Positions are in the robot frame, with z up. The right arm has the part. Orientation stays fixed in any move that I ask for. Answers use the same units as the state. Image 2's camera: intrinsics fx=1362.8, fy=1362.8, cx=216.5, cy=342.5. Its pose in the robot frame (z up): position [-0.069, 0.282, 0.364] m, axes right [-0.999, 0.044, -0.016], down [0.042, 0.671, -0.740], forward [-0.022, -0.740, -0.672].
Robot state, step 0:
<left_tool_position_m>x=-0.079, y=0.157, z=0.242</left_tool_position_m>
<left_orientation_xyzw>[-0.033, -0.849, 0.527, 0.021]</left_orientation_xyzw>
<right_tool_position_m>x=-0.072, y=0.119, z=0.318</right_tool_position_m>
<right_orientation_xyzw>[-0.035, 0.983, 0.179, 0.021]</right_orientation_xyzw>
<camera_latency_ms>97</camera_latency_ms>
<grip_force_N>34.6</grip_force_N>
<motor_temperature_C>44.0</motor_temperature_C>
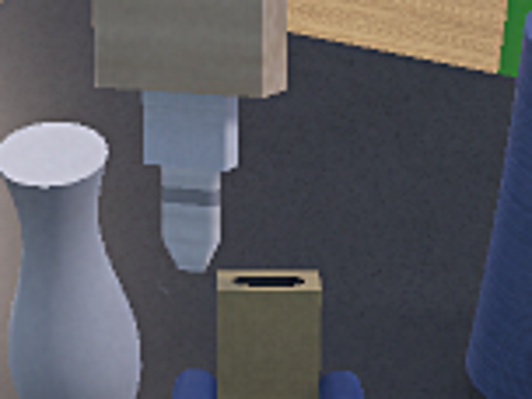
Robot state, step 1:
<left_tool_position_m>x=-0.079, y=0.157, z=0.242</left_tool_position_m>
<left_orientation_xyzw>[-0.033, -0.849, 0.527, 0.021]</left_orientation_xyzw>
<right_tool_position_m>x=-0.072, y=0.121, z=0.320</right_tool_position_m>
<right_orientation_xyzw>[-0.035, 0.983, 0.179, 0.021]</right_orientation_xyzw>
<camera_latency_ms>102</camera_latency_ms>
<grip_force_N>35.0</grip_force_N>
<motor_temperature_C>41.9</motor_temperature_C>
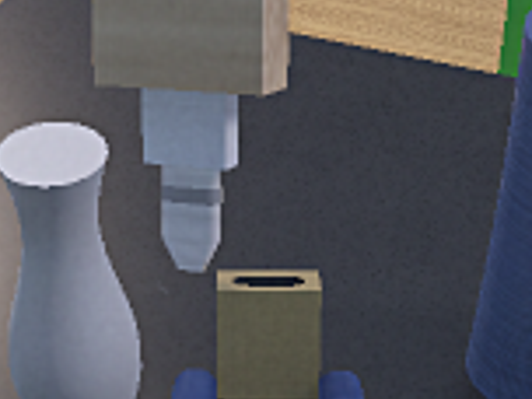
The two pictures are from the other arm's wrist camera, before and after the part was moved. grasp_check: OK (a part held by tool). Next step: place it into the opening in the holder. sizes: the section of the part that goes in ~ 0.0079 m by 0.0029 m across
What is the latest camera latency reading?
102 ms
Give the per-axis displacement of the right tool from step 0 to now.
x=0.000, y=0.002, z=0.002
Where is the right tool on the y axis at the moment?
0.121
